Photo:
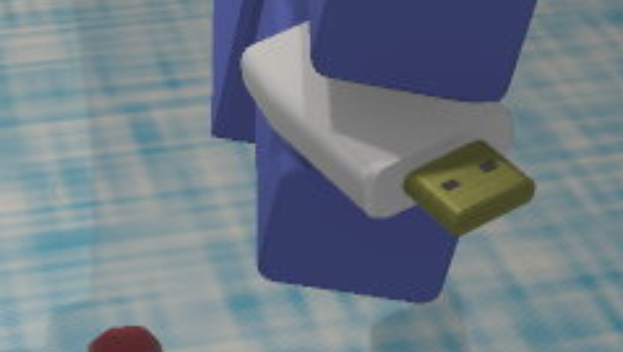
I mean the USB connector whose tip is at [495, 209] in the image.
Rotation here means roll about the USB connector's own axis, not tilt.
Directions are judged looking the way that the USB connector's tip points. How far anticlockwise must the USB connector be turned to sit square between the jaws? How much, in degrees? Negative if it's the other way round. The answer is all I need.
17

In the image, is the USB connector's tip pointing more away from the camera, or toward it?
Toward
